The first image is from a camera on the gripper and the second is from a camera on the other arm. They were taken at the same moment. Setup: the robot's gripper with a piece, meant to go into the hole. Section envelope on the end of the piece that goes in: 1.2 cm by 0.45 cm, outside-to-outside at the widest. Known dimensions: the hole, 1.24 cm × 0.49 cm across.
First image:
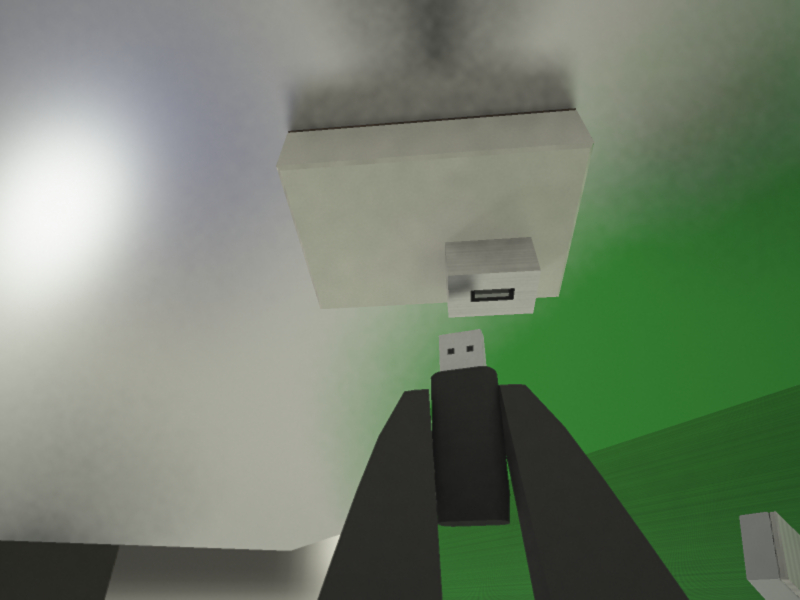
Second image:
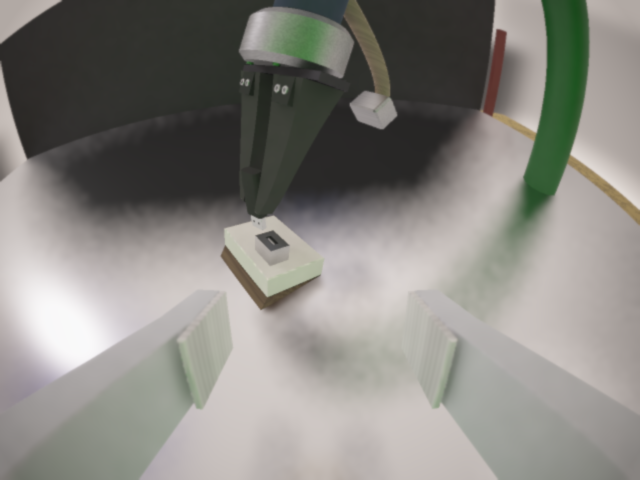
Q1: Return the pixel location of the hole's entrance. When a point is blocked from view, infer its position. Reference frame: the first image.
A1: [492, 295]
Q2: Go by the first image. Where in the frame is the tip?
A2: [461, 335]
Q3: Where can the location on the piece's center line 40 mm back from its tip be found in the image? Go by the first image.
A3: [470, 484]
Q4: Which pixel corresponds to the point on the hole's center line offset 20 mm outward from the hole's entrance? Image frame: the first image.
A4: [502, 351]
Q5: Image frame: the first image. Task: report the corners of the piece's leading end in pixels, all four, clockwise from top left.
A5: [438, 334], [480, 328], [483, 335], [442, 342]
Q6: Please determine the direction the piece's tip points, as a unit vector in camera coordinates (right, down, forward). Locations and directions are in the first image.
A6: [0.01, -0.84, 0.55]
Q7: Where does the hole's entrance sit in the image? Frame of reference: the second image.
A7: [272, 240]
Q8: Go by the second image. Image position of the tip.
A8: [259, 226]
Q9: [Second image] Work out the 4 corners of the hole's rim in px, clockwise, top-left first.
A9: [265, 237], [270, 235], [278, 243], [273, 245]
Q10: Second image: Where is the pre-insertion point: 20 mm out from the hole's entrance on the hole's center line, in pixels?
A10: [273, 218]
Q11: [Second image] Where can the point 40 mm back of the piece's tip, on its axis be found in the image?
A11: [252, 181]
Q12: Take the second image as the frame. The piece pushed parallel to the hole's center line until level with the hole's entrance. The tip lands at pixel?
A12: [259, 236]
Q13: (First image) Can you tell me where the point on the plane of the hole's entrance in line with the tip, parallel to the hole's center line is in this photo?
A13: [458, 311]
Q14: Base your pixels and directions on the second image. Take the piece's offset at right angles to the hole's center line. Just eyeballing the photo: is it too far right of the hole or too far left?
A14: It's too far left.
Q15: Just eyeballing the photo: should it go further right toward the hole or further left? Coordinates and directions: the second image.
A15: It should go further right.
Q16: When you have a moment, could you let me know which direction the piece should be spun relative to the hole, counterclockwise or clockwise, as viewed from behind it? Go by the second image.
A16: Clockwise
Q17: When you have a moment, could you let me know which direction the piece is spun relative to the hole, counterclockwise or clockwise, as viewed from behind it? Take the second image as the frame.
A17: Counterclockwise
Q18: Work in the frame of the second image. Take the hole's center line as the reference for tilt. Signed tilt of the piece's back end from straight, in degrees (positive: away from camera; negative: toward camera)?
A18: -4°
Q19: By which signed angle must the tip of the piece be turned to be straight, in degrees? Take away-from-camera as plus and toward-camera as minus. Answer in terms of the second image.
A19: -4°
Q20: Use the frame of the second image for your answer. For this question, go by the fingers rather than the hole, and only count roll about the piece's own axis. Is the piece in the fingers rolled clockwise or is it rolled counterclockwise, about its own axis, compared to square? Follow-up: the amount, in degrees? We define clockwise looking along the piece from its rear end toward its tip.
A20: Counterclockwise, 15°
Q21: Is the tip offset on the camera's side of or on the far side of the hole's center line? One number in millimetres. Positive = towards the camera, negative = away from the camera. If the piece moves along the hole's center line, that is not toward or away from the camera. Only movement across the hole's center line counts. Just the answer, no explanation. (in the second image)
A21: -4.8
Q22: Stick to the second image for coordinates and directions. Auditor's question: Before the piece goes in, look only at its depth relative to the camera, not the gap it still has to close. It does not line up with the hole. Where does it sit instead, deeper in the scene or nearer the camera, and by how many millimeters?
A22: Deeper in the scene, 4.8 mm
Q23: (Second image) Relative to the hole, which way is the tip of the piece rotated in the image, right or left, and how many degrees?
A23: Right, 9 degrees
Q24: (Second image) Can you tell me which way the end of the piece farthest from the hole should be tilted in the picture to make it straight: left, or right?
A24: Right
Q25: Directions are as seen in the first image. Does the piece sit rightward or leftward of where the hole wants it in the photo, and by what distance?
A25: Leftward, 10.2 mm
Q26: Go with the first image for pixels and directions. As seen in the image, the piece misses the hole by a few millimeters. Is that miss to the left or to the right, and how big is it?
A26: To the left, 10.2 mm
